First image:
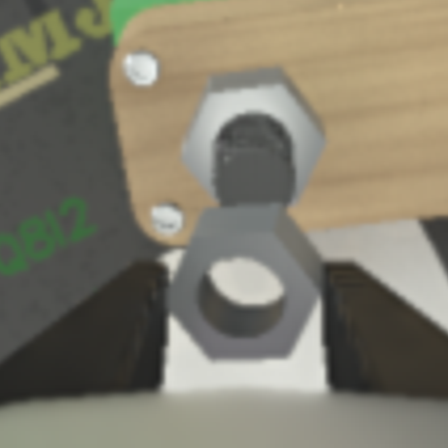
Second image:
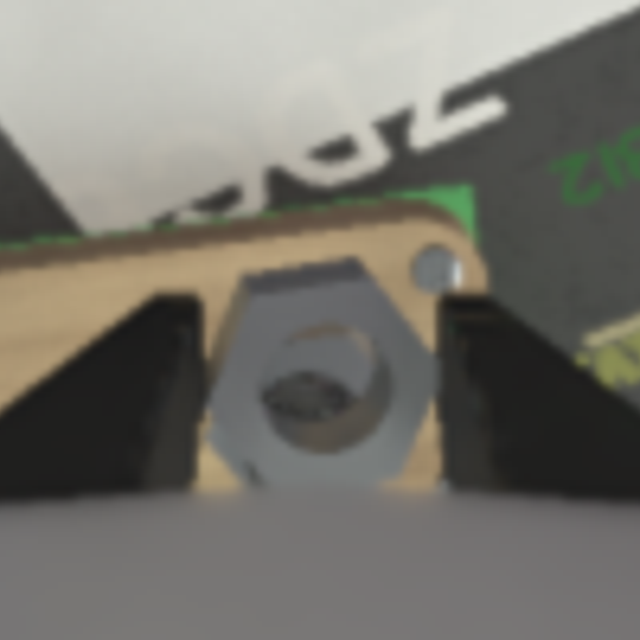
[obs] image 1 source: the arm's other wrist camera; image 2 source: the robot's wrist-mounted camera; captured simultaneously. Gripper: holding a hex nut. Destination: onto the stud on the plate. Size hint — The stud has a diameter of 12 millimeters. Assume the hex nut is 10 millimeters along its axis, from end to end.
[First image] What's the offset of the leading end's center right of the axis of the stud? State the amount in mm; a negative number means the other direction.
-0.6
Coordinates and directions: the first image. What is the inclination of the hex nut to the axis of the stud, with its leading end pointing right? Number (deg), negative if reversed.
8
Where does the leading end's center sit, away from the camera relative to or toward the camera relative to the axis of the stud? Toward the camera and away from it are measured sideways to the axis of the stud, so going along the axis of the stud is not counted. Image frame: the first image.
Away
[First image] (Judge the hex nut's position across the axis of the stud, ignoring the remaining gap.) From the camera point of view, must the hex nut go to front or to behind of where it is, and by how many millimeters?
To front, 11.6 mm
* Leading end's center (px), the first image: [250, 267]
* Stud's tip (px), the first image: [254, 186]
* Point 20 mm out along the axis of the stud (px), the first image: [255, 245]
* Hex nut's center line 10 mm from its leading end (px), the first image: [240, 298]
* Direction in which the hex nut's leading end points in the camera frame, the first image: [0.14, -0.47, 0.87]
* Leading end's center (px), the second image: [311, 361]
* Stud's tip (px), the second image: [307, 471]
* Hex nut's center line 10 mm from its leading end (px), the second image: [326, 389]
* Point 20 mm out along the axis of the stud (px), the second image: [305, 543]
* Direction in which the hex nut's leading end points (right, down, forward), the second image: [-0.14, -0.27, 0.95]
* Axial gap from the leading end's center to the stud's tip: 1.7 mm
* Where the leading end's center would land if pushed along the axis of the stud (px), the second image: [311, 356]
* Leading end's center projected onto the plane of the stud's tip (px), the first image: [250, 262]
